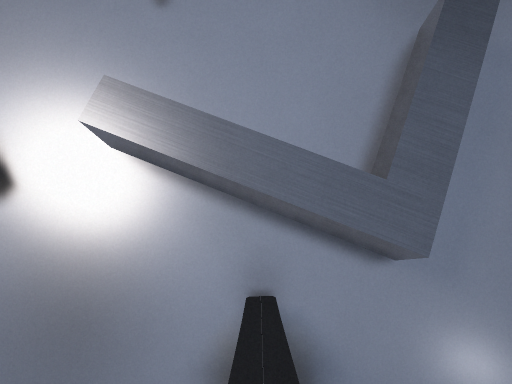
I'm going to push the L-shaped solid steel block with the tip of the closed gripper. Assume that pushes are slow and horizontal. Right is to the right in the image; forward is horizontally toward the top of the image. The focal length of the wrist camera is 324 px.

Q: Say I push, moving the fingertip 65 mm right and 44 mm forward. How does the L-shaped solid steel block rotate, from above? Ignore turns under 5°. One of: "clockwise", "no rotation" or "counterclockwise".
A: counterclockwise

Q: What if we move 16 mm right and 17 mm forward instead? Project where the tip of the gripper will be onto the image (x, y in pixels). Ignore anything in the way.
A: (294, 262)

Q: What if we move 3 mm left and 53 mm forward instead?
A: (254, 189)

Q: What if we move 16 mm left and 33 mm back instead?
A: (224, 379)
